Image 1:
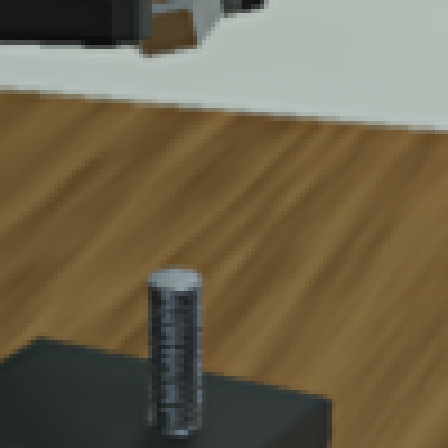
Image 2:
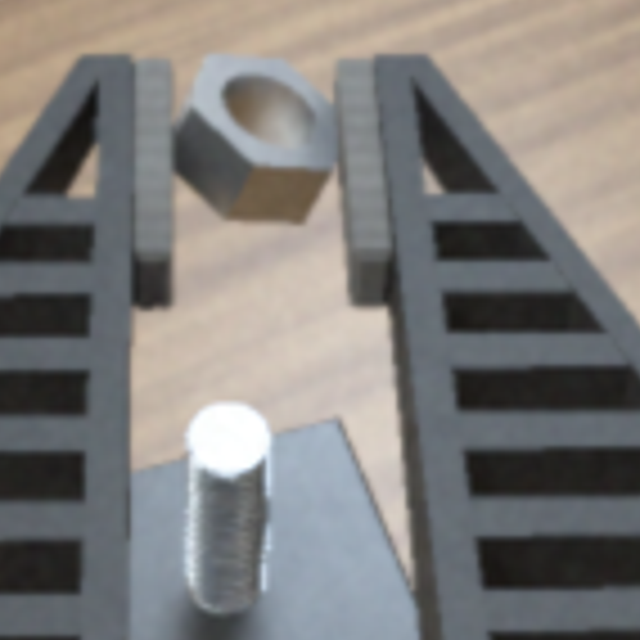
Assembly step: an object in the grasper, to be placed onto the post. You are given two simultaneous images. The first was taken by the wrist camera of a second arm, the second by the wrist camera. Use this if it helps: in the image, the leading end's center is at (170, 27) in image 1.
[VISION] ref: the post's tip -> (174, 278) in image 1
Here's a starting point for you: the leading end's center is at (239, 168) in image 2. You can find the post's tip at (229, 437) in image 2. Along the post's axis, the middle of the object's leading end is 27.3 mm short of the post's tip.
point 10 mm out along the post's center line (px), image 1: (173, 188)
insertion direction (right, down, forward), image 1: [0.01, 0.90, 0.44]
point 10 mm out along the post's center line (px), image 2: (231, 345)
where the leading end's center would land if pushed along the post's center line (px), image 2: (231, 438)
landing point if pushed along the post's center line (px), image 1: (172, 278)

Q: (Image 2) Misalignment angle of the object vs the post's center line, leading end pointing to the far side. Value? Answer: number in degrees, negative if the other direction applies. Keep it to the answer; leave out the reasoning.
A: -7

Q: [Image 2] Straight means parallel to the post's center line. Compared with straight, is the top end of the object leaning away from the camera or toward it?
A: Away

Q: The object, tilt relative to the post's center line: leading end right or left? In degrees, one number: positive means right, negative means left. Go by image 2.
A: -21

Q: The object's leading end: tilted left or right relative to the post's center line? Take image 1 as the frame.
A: right

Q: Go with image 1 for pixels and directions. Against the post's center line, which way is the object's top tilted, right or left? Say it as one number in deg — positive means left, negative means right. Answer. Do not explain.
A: 11
